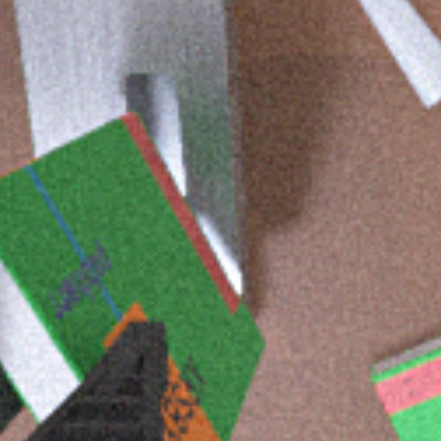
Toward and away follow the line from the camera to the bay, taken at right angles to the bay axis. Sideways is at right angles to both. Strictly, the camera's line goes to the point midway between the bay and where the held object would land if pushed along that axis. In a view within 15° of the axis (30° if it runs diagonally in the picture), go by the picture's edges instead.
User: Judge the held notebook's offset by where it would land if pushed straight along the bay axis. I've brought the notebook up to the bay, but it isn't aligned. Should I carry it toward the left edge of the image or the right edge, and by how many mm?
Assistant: The left edge, 10.2 mm
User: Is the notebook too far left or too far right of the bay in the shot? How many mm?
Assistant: Right, 10.2 mm
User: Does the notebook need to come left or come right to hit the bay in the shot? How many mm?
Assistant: Left, 10.2 mm
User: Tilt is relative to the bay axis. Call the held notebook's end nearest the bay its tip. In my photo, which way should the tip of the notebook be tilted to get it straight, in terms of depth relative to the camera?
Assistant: Away from the camera
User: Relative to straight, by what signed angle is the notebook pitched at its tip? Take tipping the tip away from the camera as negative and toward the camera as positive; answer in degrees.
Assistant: +3.1°
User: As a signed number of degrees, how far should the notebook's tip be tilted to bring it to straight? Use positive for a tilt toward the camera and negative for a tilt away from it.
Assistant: -3.1°
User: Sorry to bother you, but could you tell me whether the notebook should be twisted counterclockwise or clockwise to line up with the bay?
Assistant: Clockwise
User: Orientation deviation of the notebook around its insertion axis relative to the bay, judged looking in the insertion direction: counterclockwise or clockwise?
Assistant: counterclockwise
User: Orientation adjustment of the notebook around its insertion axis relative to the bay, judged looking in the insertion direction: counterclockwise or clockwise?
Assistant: clockwise
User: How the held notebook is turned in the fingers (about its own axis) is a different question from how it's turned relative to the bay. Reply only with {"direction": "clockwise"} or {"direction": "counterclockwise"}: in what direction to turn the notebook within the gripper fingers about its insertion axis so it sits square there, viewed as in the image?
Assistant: {"direction": "clockwise"}
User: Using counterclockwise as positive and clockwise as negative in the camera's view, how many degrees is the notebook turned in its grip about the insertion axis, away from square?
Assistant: +25.3°
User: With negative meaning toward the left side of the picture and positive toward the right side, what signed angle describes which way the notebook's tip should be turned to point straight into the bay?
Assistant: -3.5°
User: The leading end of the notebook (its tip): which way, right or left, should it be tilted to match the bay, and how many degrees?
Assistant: Left, 3.5°
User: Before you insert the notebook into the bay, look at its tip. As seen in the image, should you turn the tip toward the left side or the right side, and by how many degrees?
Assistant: The left side, 3.5 degrees
